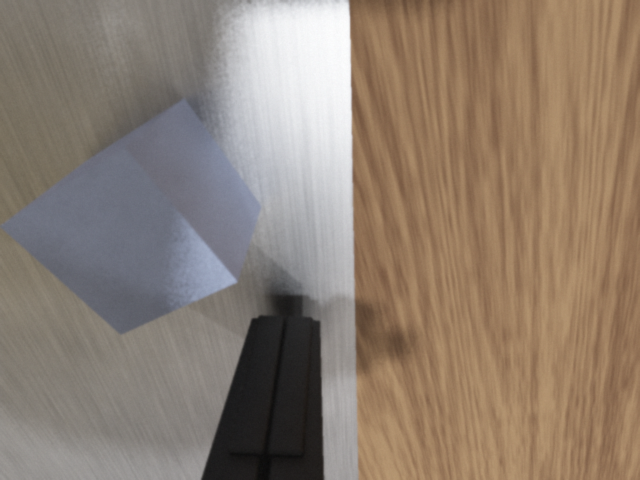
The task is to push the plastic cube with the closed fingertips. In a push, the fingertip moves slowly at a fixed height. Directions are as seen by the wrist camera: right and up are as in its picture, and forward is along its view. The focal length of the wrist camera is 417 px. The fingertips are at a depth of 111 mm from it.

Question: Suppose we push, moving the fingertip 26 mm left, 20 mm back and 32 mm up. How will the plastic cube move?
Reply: It slides, and turns clockwise by about 30° (seen from above).

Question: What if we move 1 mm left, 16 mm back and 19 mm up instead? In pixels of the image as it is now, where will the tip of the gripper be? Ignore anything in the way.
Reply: [277, 282]

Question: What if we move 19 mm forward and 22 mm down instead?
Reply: [291, 403]

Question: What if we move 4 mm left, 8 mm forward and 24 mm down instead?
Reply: [274, 423]
